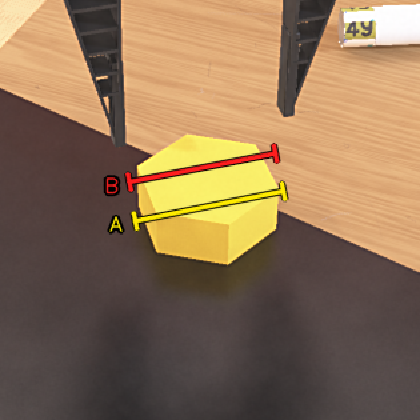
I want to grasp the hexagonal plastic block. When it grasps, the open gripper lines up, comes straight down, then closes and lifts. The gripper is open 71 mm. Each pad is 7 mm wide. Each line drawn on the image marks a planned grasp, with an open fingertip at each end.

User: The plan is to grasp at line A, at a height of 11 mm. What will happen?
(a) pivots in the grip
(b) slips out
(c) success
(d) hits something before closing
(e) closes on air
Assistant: c
